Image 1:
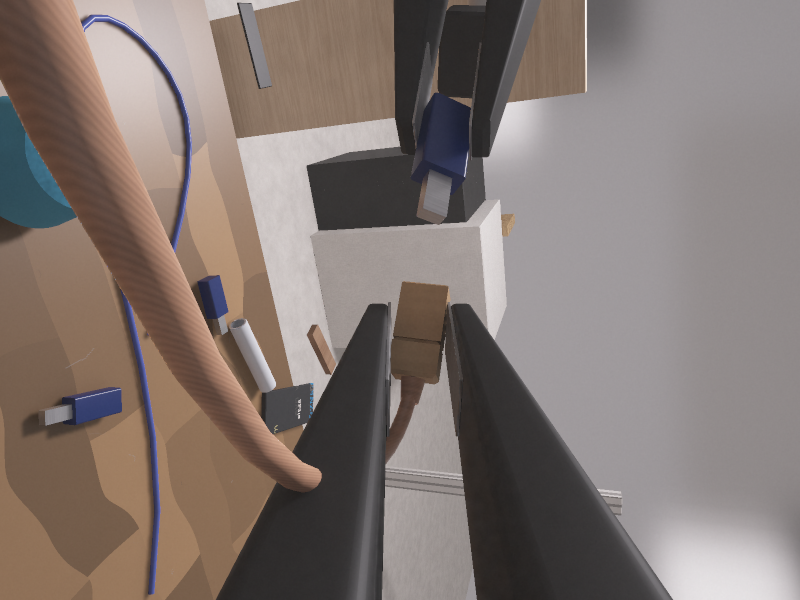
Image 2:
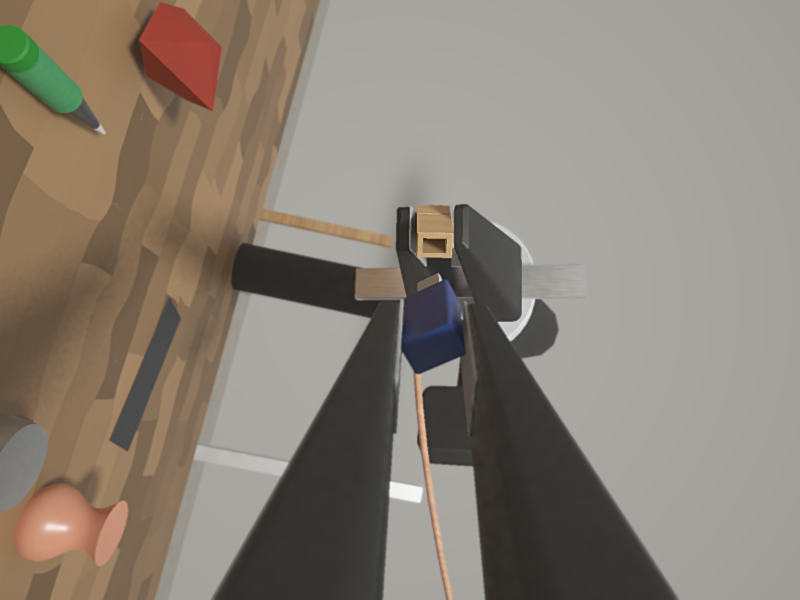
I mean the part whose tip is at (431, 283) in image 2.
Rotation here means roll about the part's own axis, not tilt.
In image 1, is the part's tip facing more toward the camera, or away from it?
Toward

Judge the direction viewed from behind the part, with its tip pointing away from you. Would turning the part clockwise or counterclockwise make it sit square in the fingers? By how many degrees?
Clockwise, 29°

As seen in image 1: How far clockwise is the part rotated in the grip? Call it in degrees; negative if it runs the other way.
29

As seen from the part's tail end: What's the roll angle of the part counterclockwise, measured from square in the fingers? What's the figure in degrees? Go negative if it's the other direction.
29

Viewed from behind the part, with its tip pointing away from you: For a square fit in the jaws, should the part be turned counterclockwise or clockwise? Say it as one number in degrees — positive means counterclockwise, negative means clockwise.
-29
